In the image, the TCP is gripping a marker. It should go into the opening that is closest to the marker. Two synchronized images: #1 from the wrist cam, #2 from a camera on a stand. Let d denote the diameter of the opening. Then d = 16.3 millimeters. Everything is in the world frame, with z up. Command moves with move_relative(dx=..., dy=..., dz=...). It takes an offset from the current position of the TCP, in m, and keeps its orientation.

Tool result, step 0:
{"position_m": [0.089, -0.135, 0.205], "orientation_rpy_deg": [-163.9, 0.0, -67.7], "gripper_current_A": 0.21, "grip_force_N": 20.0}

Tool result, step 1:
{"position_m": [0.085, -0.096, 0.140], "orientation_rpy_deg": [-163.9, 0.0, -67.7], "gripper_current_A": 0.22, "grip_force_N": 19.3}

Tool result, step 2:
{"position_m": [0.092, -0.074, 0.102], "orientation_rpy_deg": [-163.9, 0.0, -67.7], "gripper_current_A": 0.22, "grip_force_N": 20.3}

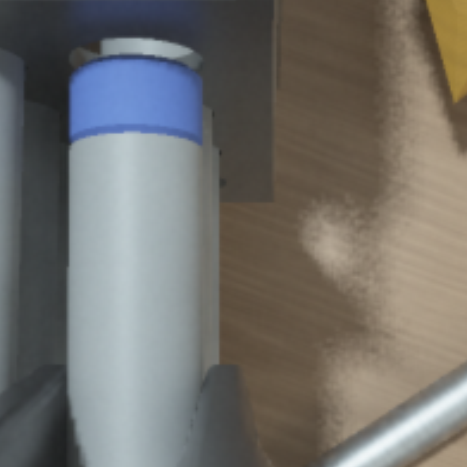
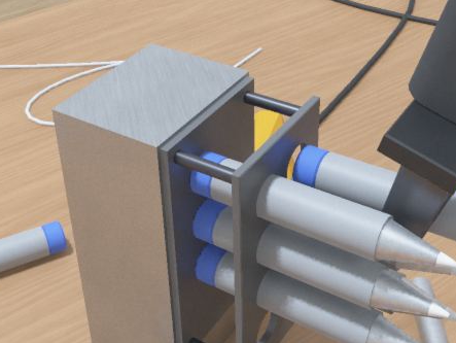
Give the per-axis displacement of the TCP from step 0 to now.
[0.003, 0.061, -0.103]
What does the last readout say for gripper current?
0.22 A
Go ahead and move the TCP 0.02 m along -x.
move_relative(dx=-0.020, dy=0.000, dz=0.000)
